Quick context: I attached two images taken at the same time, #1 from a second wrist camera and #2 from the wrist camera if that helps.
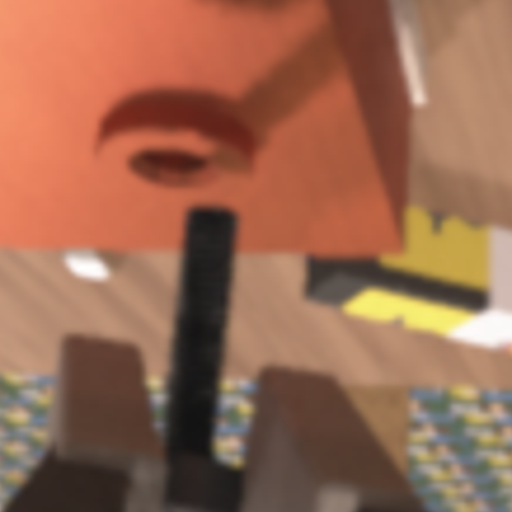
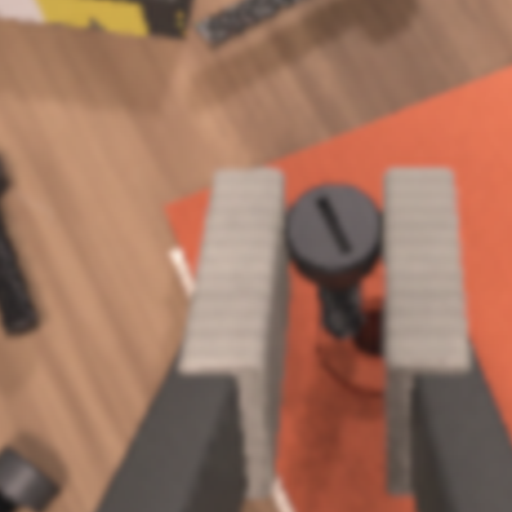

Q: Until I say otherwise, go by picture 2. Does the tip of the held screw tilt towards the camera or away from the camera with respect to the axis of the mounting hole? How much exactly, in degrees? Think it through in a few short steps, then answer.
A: Tip at (342, 320)
30 mm back along its center line: (333, 227)
If it were straight, that would be at (340, 243)
The difference has a component of 15.9 px away from the camera
At about 8.27 px/mm, that's 15.9 / 8.27 = 1.9 mm
Its tail end leans asin(1.9 / 30) = 4° that way, so its tip points towards the camera
Final answer: Towards, 4°

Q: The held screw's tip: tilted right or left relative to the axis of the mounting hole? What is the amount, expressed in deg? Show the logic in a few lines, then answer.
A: Tip at (342, 320)
30 mm back along its center line: (333, 227)
If it were straight, that would be at (340, 243)
The difference has a component of 6.8 px left
At about 8.91 px/mm, that's 6.8 / 8.91 = 0.8 mm
Its tail end leans asin(0.8 / 30) = 2° that way, so its tip points right
Final answer: Right, 2°

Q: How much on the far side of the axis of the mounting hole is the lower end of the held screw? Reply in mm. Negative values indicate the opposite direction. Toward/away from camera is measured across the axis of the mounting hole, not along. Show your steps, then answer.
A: Picture 2: tip at (342, 320), mounting hole at (376, 330)
Picture 1: tip at (212, 212), mounting hole at (173, 168)
Let g be the gap along the axis, d the offset away from picture 2's camera, and s the offset to the right in picture 2
s ≈ -4.7 mm
In picture 2 it looks 1.1 mm out along the axis: 0.28 g + 0.96 d + 0.05 s = 1.1
In picture 1 it looks 3.9 mm out along the axis: 0.91 g + 0.42 d - 0.05 s = 3.9
Solving: g = 3.9 mm, d = 0.2 mm
Final answer: 0.2

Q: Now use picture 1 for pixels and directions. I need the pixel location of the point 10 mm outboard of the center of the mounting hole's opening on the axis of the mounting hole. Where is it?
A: (160, 258)

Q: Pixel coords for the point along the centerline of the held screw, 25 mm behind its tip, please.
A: (186, 459)

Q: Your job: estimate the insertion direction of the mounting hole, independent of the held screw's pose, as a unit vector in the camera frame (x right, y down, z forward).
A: [0.15, -0.88, 0.46]

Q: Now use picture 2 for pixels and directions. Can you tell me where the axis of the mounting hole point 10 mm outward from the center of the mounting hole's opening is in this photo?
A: (377, 308)

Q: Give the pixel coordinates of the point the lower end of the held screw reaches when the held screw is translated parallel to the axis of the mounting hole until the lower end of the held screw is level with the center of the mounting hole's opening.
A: (342, 328)

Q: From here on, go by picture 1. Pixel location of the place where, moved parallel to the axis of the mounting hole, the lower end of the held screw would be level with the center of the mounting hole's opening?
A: (217, 178)

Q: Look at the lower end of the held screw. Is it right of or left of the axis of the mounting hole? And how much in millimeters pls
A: Right, 4.6 mm
